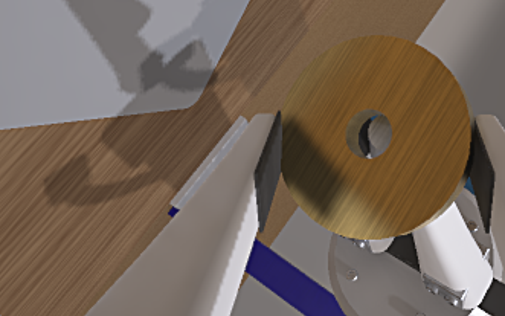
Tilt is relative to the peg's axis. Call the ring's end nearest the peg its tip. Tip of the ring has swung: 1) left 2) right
2
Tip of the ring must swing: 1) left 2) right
1
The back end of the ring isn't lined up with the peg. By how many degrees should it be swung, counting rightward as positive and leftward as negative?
+19°
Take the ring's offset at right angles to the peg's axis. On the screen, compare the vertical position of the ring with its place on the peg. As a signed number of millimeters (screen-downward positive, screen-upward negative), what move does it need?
-2 mm
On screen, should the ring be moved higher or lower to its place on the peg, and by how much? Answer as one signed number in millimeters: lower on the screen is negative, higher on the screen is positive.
+2 mm
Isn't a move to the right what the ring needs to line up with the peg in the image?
Yes
